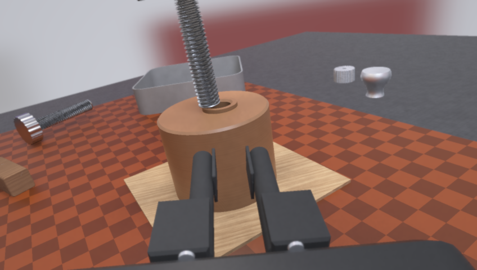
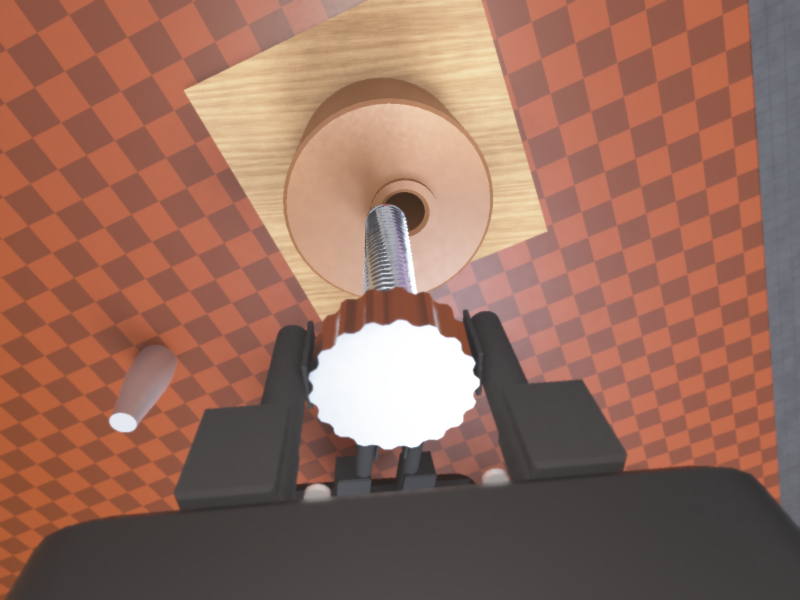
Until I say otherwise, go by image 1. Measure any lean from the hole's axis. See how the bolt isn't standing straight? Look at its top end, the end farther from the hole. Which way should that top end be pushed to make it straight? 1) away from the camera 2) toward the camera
1
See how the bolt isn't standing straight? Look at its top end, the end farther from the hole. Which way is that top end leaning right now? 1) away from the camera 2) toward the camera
2
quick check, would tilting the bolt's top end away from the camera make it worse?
no
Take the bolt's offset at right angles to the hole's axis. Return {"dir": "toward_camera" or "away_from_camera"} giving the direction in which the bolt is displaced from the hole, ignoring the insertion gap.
{"dir": "toward_camera"}
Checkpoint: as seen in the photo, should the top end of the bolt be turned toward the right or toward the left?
right
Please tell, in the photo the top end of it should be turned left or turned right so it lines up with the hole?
right
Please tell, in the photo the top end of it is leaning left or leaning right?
left
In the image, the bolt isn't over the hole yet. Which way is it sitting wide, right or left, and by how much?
Left, 8.6 mm
